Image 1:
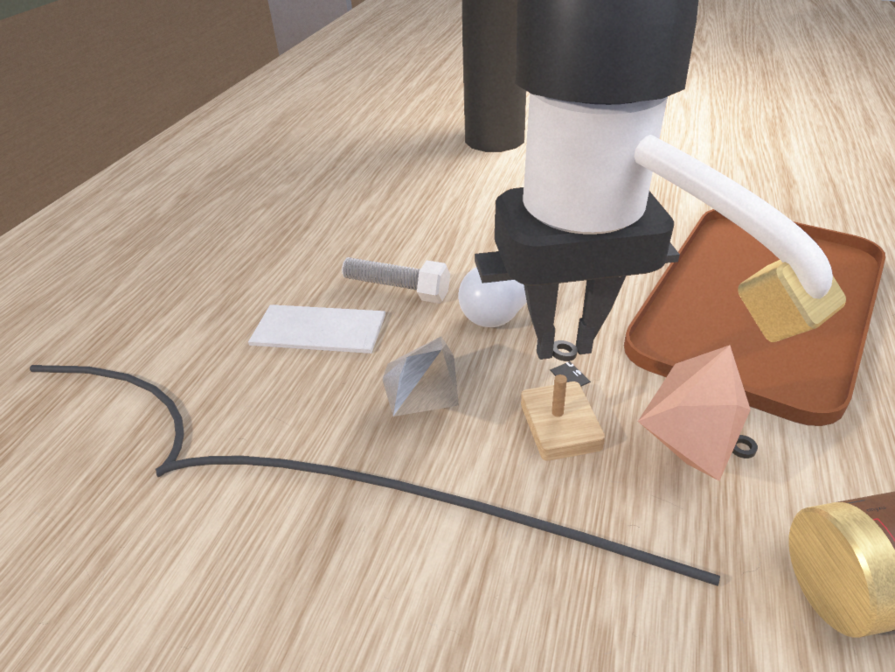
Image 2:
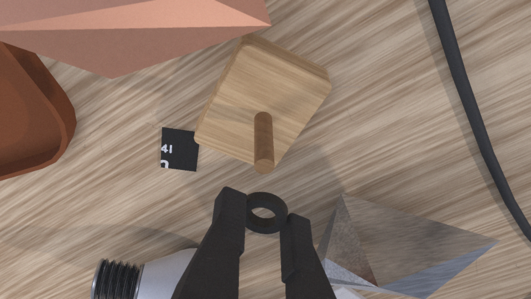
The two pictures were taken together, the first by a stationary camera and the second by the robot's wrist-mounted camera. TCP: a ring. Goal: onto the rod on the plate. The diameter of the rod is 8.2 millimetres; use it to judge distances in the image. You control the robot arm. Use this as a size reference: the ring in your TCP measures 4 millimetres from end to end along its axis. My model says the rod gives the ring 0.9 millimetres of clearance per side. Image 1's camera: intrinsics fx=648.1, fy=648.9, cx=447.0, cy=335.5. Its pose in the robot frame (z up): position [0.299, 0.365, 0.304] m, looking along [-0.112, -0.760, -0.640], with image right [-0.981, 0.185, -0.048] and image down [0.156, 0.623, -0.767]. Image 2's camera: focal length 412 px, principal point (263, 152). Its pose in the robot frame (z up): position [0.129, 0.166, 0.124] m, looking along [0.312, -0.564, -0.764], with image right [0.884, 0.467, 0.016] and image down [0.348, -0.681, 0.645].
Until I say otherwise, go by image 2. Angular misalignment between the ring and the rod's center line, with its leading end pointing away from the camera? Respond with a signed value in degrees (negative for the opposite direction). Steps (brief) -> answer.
Leading end at (264, 208)
10 mm back along its center line: (259, 230)
If it were straight, that would be at (264, 230)
The difference has a component of 0.5 px closer to the camera
At about 1.91 px/mm, that's 0.5 / 1.91 = 0.3 mm
Its back end leans asin(0.3 / 10) = 2° that way, so its leading end points farther from the camera
So: 2

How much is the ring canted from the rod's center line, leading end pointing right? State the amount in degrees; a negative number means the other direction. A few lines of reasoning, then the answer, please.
Leading end at (264, 208)
10 mm back along its center line: (259, 230)
If it were straight, that would be at (264, 230)
The difference has a component of 5.0 px left
At about 2.97 px/mm, that's 5.0 / 2.97 = 1.7 mm
Its back end leans asin(1.7 / 10) = 10° that way, so its leading end points right
So: 10
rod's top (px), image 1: (560, 378)
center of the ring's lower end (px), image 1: (563, 353)
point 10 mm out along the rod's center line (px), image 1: (561, 367)
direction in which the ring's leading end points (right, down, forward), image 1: [-0.10, 0.82, 0.57]
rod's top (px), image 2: (264, 166)
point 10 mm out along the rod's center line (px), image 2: (264, 184)
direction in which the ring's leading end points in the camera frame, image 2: [0.15, -0.62, 0.77]
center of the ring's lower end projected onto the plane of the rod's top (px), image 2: (263, 166)
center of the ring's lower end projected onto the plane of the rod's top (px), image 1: (560, 378)
